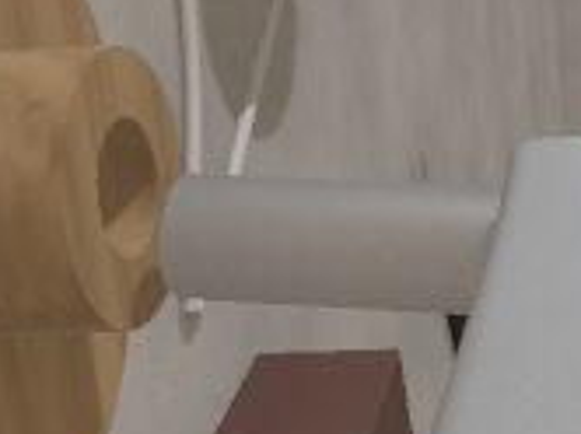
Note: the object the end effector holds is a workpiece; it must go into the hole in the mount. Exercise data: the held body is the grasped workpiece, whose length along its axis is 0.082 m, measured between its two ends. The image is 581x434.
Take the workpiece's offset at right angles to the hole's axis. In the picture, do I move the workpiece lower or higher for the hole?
Move it higher in the picture.
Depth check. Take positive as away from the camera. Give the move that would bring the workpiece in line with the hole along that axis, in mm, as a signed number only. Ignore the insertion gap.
-3.9
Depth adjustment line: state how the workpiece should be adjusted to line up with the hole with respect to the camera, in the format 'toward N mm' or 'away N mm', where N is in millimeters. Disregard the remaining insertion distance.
toward 3.9 mm
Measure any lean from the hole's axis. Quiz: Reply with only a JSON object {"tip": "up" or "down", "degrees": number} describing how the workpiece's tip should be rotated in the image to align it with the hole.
{"tip": "down", "degrees": 5.1}
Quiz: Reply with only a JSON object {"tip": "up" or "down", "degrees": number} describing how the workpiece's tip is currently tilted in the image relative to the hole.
{"tip": "up", "degrees": 5.1}
